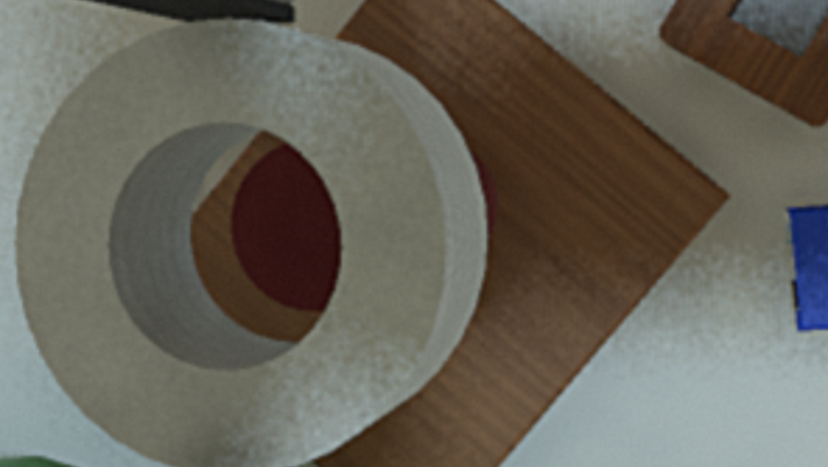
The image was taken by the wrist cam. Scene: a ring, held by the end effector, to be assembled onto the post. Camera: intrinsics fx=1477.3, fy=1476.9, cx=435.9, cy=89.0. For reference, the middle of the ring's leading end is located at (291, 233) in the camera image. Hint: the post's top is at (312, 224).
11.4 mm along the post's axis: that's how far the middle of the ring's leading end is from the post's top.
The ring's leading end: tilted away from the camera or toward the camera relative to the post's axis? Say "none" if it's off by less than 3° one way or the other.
none

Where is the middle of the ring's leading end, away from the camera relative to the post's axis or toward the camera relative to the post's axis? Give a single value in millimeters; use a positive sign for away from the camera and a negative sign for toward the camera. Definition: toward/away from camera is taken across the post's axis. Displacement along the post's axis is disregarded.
-1

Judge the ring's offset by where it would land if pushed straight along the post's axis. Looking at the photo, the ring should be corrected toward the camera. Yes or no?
No

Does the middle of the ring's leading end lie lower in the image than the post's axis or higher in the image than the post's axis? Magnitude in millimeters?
Lower, 1 mm

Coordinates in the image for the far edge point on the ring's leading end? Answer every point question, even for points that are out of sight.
(109, 265)

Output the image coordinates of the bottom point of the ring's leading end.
(325, 432)

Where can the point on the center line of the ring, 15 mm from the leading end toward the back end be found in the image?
(239, 242)

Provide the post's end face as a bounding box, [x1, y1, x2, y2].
[230, 138, 396, 311]

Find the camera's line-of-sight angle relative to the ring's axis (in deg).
19°

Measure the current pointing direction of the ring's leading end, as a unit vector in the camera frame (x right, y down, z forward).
[0.22, 0.04, 0.97]

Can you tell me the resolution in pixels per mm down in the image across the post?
9.2

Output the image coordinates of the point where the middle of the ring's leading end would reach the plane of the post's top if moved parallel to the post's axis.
(324, 227)

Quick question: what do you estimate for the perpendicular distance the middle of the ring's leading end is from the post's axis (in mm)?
1 mm
